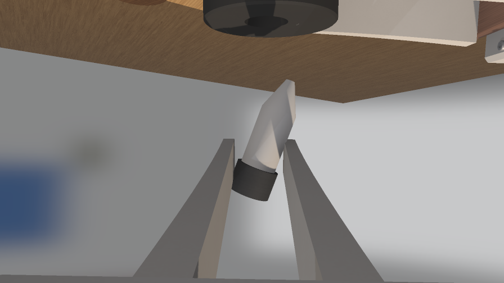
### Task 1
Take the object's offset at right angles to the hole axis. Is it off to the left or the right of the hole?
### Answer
right
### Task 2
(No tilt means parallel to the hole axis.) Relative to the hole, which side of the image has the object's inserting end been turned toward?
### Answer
Right
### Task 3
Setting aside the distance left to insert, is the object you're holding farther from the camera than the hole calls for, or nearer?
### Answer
Nearer
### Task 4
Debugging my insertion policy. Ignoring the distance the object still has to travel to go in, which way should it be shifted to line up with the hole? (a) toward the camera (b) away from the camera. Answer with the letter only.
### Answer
b
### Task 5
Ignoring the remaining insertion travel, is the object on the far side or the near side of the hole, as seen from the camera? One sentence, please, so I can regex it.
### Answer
It is on the near side.
